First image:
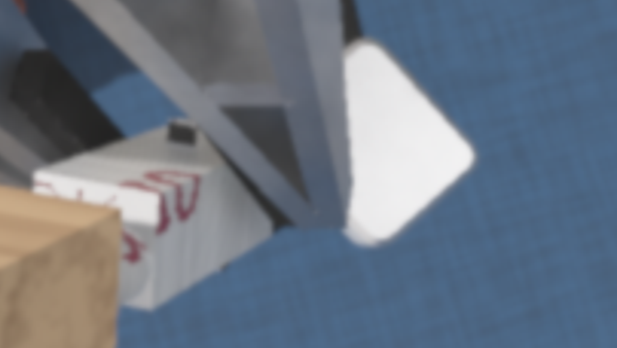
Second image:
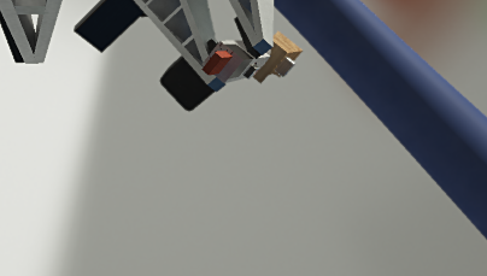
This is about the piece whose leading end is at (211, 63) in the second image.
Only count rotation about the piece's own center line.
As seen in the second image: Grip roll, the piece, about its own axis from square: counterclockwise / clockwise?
Counterclockwise

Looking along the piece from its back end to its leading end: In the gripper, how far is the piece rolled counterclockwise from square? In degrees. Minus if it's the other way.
-11

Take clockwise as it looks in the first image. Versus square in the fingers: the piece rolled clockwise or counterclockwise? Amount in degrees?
Clockwise, 11°

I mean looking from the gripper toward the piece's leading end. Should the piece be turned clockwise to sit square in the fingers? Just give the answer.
No
